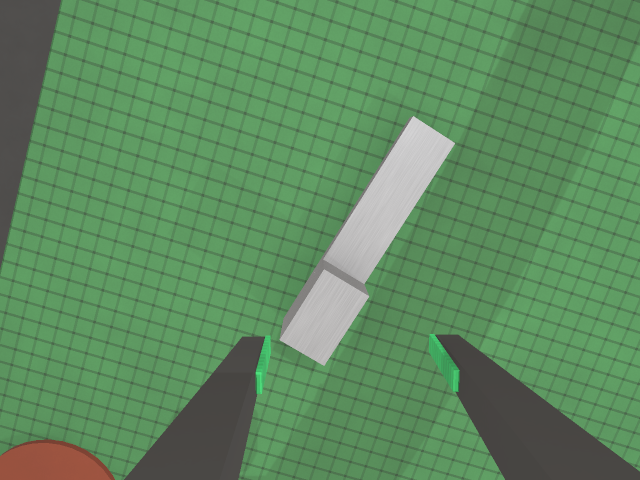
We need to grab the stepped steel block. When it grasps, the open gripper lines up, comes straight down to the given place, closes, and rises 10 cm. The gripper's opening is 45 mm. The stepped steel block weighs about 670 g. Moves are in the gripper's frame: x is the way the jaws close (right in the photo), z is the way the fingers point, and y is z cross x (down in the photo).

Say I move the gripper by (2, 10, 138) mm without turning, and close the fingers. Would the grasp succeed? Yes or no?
No
